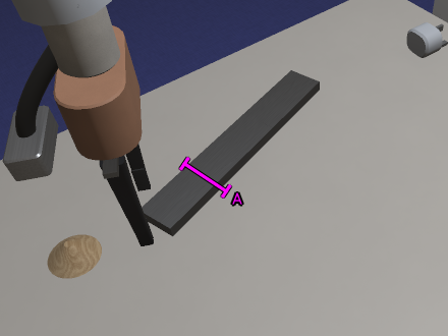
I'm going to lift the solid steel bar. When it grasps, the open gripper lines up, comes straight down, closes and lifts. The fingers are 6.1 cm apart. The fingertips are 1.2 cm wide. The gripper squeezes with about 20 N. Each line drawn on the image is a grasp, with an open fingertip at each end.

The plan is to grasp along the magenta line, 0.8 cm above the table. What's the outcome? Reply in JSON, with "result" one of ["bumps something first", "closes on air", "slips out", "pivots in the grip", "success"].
{"result": "pivots in the grip"}
